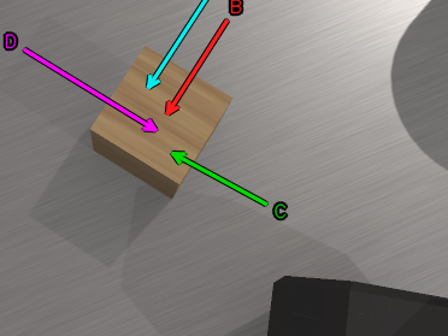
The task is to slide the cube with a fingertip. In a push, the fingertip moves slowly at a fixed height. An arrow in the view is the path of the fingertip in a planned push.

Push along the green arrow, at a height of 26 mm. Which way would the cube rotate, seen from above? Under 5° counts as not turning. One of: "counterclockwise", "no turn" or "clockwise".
clockwise
